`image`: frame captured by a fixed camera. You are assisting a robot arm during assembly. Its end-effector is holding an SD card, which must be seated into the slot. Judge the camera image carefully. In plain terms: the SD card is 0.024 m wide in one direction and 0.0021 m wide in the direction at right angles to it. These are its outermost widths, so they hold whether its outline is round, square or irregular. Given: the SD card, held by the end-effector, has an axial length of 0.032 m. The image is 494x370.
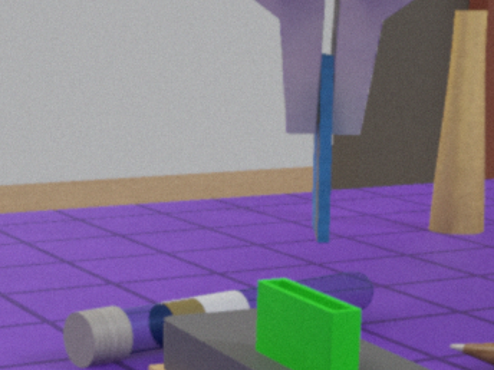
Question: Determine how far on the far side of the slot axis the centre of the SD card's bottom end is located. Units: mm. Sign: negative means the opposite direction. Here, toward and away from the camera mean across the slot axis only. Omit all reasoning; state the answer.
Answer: 2
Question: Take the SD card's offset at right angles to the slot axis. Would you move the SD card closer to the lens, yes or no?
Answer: Yes
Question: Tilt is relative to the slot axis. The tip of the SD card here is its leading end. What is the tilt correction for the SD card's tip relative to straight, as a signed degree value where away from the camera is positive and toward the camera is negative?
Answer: +2°
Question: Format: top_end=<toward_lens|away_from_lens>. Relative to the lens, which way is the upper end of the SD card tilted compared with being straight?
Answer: top_end=away_from_lens
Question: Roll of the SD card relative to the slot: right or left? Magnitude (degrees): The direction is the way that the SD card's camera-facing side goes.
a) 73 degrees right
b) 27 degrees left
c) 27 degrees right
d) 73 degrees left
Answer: b
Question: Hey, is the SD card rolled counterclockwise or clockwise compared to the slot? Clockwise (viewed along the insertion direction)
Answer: Clockwise
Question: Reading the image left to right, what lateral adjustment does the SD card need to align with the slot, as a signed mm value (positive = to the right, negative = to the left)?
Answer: -2 mm
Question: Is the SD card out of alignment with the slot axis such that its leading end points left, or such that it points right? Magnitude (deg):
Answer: Right, 1 degree
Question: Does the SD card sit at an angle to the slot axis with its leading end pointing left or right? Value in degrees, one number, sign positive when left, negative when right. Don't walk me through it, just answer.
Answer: -1
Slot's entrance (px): [307, 294]
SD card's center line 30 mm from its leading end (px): [324, 65]
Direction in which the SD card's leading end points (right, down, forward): [0.01, 0.98, 0.22]
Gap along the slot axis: 11 mm
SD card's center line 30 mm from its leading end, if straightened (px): [327, 65]
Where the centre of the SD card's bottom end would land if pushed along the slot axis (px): [317, 292]
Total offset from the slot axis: 3 mm
